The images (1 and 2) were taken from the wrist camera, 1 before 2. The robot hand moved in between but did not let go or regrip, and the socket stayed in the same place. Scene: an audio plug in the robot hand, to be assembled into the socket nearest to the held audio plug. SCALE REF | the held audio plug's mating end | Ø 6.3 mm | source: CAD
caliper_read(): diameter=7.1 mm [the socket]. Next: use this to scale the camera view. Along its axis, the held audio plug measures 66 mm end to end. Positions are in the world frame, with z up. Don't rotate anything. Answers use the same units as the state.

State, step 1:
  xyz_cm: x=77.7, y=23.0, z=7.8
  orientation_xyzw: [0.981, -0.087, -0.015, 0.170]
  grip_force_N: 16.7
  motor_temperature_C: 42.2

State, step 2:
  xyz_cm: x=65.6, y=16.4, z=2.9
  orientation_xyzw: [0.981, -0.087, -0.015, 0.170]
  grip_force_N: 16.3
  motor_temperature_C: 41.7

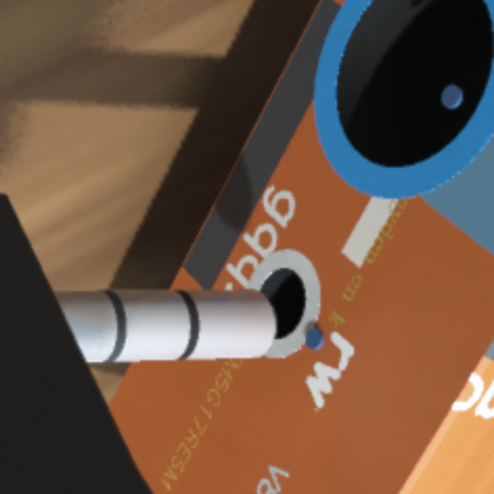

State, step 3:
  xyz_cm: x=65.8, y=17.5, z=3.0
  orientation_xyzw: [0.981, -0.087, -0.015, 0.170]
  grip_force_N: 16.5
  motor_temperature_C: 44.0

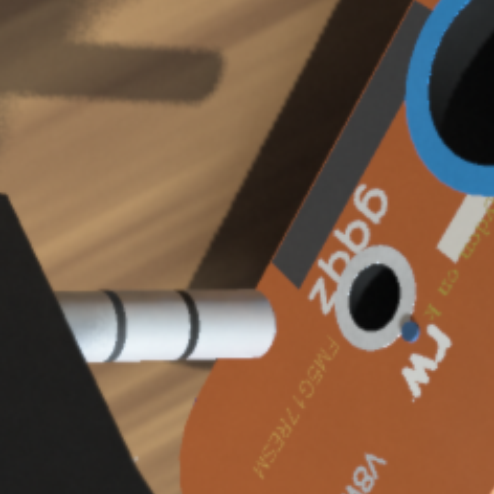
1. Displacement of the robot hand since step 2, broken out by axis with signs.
x=0.2, y=1.1, z=0.1
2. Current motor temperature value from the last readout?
44.0 C
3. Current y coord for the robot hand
17.5 cm
